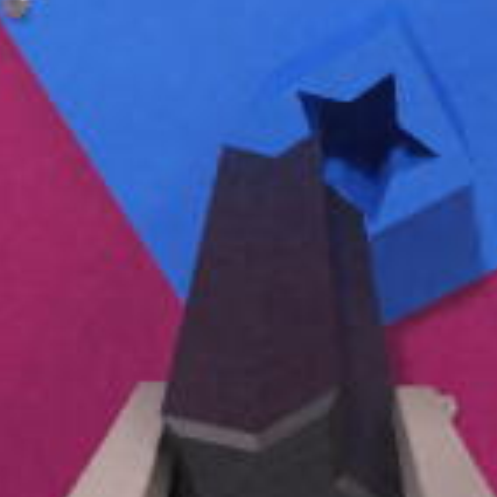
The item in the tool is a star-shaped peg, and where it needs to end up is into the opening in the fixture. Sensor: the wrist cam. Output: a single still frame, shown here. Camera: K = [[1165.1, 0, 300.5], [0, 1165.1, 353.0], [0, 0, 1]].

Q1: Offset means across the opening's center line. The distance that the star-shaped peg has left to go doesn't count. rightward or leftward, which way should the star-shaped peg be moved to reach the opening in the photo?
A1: rightward

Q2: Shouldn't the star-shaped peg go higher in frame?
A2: Yes

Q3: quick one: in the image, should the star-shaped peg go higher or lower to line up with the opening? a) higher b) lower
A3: a

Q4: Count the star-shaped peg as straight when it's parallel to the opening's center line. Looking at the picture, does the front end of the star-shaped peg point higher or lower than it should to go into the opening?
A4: higher

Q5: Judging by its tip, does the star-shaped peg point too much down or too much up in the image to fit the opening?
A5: up

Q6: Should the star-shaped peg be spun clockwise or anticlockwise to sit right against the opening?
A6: anticlockwise

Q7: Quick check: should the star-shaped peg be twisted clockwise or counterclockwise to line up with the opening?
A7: counterclockwise

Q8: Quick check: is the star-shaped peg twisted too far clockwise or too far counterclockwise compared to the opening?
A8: clockwise

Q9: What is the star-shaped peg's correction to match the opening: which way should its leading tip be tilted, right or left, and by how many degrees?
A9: Right, 5 degrees

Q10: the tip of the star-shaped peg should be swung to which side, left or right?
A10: right

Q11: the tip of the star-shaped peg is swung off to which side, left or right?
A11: left
